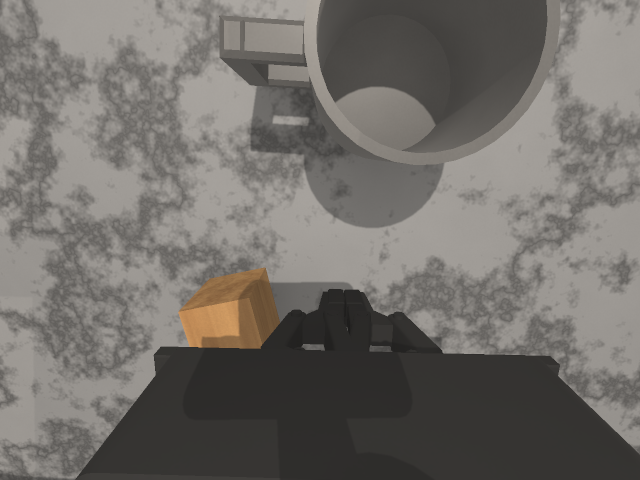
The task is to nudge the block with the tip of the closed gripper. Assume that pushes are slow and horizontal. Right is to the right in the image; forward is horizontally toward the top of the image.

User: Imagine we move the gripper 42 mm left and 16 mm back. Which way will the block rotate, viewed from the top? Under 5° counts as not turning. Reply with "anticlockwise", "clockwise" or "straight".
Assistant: clockwise
